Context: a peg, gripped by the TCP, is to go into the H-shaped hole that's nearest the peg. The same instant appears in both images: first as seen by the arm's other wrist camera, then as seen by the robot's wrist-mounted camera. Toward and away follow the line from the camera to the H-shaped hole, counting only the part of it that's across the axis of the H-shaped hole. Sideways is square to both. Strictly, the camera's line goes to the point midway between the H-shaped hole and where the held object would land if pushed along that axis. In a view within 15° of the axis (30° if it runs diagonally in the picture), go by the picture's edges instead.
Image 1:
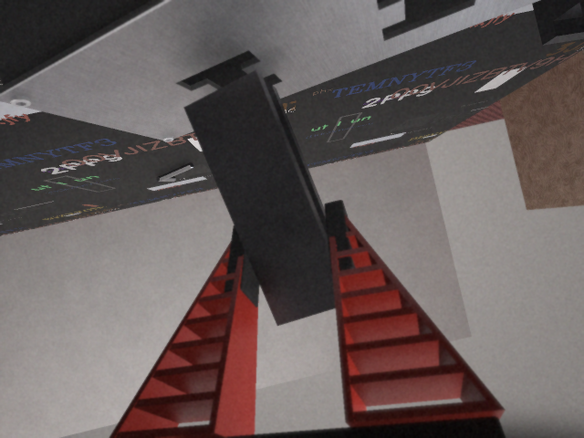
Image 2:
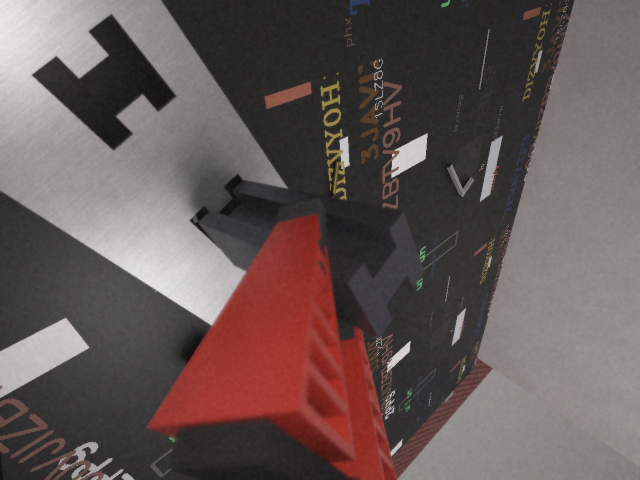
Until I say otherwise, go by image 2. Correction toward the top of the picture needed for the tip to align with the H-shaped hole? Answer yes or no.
Yes
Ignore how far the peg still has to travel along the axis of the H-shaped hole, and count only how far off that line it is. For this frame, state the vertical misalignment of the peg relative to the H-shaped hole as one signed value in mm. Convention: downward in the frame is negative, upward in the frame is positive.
-0.8 mm
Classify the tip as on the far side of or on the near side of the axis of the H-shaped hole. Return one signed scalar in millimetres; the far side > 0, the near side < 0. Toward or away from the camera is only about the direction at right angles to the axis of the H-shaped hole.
+0.7
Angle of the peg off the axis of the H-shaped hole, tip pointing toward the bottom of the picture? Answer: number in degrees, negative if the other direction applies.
+10
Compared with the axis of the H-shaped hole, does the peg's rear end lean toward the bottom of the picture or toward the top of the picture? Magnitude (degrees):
10 deg up
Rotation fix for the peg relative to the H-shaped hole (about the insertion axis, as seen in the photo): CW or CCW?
CCW
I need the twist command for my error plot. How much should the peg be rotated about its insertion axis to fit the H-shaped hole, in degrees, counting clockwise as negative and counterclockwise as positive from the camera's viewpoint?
7°
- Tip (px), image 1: [233, 97]
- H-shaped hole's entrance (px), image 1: [232, 82]
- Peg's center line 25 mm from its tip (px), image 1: [257, 153]
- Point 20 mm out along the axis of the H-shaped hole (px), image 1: [243, 128]
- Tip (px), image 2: [238, 223]
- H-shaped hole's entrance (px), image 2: [232, 216]
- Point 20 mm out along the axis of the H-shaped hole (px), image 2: [253, 232]
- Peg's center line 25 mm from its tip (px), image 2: [268, 233]
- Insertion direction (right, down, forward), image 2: [-0.64, -0.41, 0.64]
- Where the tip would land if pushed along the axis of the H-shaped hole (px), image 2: [232, 218]
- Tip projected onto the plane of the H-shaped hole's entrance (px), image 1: [230, 82]
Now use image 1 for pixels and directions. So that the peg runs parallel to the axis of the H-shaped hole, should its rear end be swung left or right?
Left
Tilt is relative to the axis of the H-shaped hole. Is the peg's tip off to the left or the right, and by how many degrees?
The left, 10°
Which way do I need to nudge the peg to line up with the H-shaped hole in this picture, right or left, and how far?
Right, 1.0 mm
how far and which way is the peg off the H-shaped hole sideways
1.0 mm left
